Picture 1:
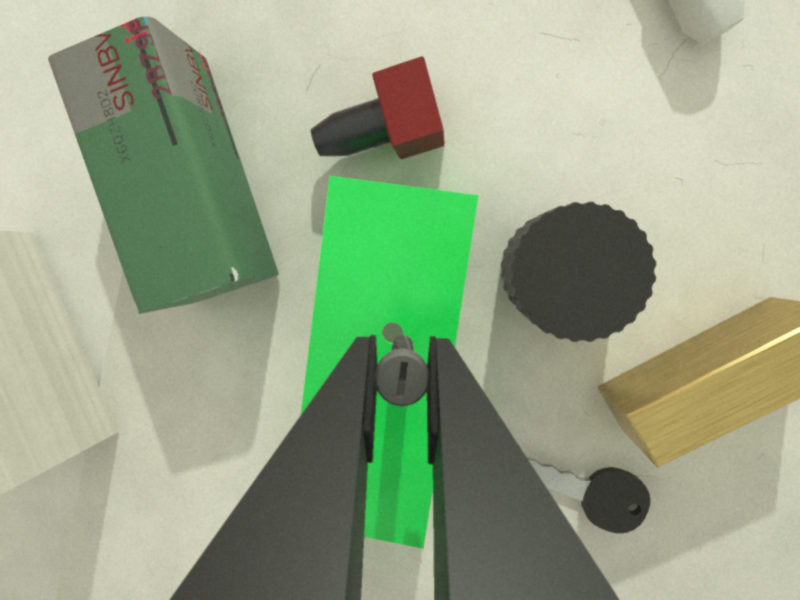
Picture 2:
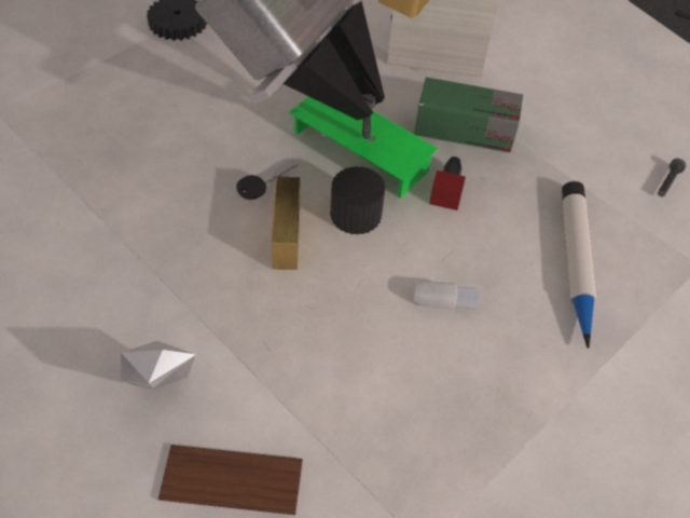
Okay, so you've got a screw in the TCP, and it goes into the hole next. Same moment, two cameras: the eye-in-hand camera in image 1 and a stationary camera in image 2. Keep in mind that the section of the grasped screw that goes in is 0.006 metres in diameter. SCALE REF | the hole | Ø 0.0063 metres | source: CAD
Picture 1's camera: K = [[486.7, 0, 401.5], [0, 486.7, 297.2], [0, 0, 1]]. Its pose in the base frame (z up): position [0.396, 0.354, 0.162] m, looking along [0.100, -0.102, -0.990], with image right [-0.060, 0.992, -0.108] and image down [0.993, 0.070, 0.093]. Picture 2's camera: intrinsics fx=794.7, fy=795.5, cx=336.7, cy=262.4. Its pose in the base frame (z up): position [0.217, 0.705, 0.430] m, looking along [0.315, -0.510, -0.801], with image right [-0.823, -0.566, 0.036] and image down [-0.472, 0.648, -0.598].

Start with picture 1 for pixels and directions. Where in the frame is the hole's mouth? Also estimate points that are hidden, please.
x=392, y=333
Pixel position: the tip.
x=402, y=344
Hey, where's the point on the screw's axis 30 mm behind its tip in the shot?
x=402, y=371
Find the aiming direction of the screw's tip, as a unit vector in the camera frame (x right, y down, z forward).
[0.01, -0.10, 1.00]
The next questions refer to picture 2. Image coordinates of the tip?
x=366, y=136
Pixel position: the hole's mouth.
x=371, y=138
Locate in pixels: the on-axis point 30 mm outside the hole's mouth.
x=374, y=107
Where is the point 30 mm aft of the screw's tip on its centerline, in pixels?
x=366, y=107
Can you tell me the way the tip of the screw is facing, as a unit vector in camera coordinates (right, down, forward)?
[0.02, 0.53, 0.85]
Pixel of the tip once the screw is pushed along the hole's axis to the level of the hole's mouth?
x=366, y=139
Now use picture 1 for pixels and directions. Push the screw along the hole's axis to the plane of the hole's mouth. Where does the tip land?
x=404, y=342
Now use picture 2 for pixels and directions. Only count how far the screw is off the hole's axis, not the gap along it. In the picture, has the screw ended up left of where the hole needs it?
Yes
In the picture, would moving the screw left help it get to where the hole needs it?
No
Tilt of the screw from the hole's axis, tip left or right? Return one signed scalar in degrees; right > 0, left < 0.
3
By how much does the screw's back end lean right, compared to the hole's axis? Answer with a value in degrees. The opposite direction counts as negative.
-3
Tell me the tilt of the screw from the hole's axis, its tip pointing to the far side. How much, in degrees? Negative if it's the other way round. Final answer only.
5
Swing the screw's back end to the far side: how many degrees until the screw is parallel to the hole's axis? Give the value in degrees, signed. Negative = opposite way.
5
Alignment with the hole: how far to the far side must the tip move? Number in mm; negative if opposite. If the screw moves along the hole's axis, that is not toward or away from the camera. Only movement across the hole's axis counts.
1.9
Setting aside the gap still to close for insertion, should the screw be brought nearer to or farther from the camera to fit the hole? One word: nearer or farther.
farther
